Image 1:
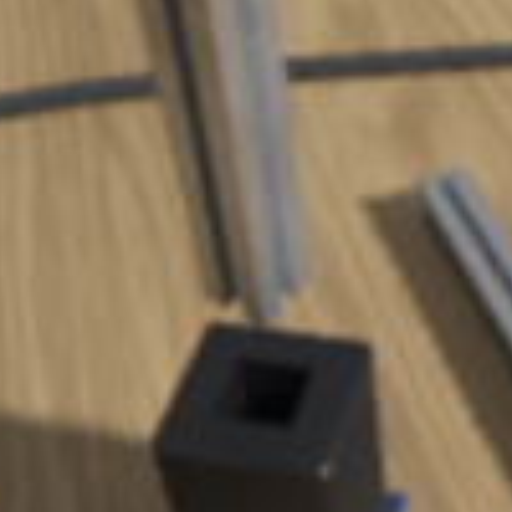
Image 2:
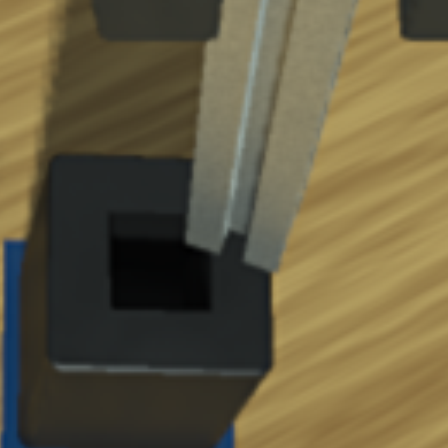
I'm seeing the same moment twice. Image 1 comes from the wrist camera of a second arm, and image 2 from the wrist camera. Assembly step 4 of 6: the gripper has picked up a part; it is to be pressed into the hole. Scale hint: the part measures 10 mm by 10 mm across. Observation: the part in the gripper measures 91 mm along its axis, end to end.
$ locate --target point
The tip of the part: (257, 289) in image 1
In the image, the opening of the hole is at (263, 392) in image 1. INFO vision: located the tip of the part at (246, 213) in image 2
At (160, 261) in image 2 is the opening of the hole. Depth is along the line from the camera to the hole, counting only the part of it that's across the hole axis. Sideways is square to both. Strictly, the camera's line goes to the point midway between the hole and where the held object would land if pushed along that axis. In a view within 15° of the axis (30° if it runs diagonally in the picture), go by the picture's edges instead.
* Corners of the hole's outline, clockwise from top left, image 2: (109, 211), (210, 214), (212, 312), (109, 309)
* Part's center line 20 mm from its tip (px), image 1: (239, 184)
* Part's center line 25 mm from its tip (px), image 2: (260, 141)
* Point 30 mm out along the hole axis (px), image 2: (205, 164)
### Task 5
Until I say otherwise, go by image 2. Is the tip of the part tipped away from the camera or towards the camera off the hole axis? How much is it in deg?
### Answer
7° away
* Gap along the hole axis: 11.9 mm
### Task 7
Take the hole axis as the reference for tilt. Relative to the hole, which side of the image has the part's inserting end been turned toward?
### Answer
Right
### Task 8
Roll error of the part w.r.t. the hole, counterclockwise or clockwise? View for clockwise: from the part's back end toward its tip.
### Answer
Clockwise
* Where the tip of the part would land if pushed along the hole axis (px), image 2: (227, 250)
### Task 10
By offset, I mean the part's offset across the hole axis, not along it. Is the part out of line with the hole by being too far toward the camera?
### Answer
No
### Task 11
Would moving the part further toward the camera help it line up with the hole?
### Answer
Yes
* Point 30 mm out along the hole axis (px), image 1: (230, 220)
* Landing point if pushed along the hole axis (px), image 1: (269, 351)
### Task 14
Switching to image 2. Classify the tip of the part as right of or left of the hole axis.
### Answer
Right
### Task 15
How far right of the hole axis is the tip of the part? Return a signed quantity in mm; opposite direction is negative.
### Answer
5.9
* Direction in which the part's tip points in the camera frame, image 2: [0.00, 0.31, 0.95]
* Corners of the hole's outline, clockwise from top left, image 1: (237, 357), (315, 368), (291, 429), (210, 416)
